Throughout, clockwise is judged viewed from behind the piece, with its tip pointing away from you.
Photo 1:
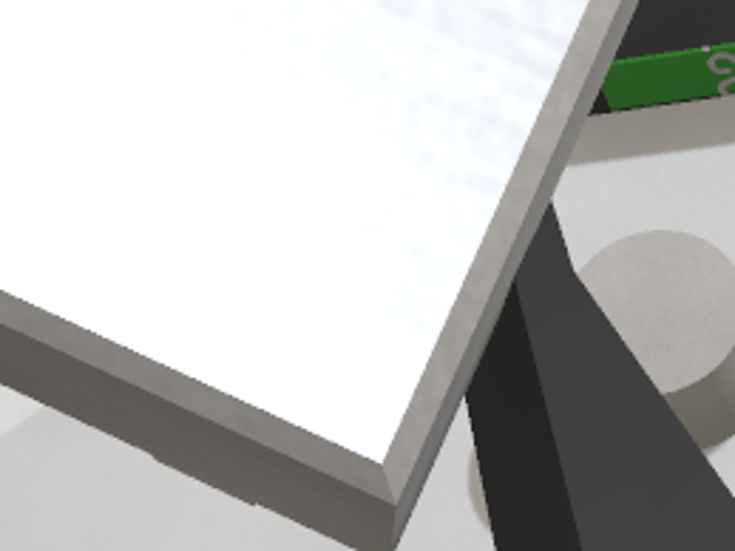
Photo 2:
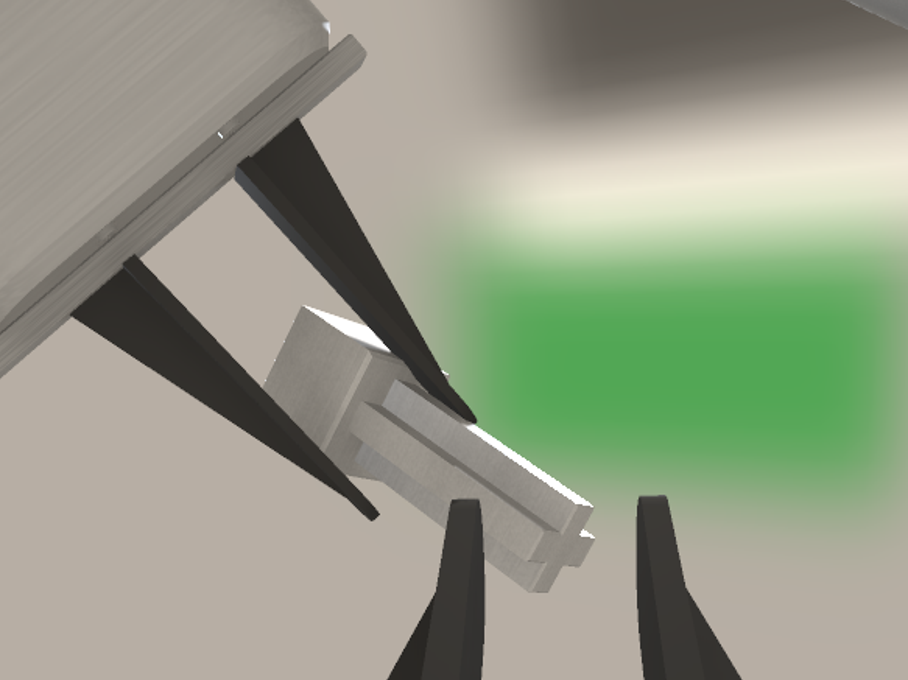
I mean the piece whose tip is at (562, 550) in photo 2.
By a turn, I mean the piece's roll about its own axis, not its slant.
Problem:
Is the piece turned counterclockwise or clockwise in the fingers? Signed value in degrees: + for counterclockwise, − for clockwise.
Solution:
-26.5
